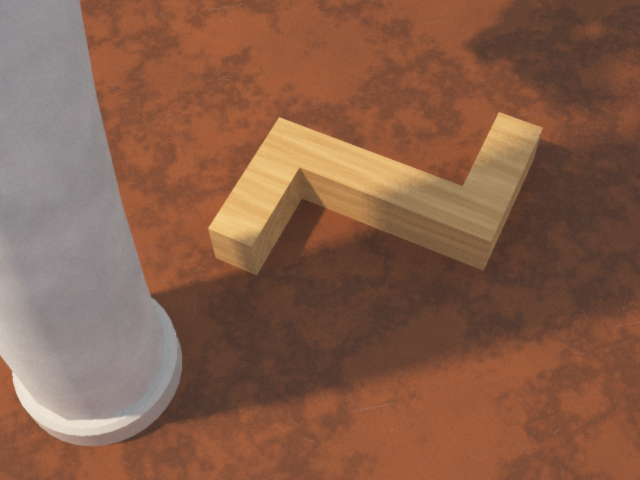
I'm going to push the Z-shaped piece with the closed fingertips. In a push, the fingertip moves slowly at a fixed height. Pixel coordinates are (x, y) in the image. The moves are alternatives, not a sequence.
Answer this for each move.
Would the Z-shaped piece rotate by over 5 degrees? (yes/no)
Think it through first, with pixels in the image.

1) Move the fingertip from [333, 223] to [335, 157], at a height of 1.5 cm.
Center of mass: [379, 192]
Looking along the push, its line passes 2.7 cm left of the center of mass.
Pushing on the left turns it clockwise.
Answer: yes

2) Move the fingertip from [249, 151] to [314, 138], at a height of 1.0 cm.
Center of mass: [379, 192]
Looking along the push, its line passes 5.4 cm left of the center of mass.
Pushing on the left turns it clockwise.
Answer: yes

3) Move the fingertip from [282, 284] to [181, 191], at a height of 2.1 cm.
Center of mass: [379, 192]
Looking along the push, its line passes 8.5 cm left of the center of mass.
Pushing on the left turns it clockwise.
Answer: yes

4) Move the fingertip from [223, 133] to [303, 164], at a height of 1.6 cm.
Center of mass: [379, 192]
Looking along the push, its line passes 0.1 cm right of the center of mass.
That leaves almost no lever to turn it.
Answer: no

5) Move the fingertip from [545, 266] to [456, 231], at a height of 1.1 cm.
Center of mass: [379, 192]
Looking along the push, its line passes 0.2 cm left of the center of mass.
That leaves almost no lever to turn it.
Answer: no

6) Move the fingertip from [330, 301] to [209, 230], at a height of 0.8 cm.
Center of mass: [379, 192]
Looking along the push, its line passes 7.3 cm left of the center of mass.
Pushing on the left turns it clockwise.
Answer: yes

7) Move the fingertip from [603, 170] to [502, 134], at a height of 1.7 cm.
Center of mass: [379, 192]
Looking along the push, its line passes 7.2 cm right of the center of mass.
Pushing on the right turns it counterclockwise.
Answer: yes

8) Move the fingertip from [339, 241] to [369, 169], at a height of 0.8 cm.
Center of mass: [379, 192]
Looking along the push, its line passes 1.3 cm left of the center of mass.
Pushing on the left turns it clockwise.
Answer: yes
